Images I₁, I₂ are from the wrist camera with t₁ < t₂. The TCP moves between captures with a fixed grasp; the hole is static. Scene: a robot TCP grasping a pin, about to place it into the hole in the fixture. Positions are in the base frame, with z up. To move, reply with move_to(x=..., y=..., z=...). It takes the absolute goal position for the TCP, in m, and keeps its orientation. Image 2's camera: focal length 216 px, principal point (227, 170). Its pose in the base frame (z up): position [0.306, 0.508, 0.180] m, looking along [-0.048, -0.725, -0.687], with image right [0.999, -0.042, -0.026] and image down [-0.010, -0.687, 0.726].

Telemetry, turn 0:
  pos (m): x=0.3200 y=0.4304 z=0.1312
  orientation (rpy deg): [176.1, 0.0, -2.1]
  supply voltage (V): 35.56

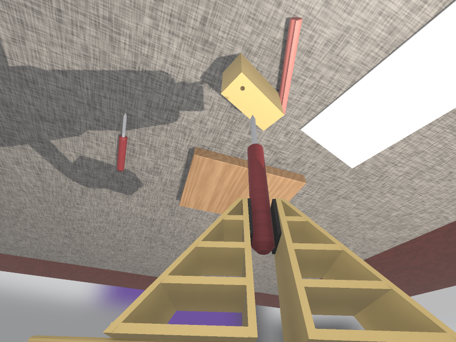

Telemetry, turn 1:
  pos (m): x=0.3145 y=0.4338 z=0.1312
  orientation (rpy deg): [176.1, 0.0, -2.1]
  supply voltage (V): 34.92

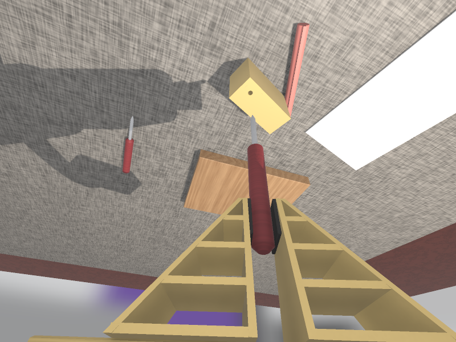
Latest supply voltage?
34.92 V
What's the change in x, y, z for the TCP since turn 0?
x=-0.0055 y=0.0034 z=0.0000
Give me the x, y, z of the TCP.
x=0.3145 y=0.4338 z=0.1312
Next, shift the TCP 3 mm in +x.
move_to(x=0.3175, y=0.4338, z=0.1312)
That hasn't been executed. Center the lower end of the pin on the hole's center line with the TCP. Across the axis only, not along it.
move_to(x=0.3145, y=0.4339, z=0.1312)
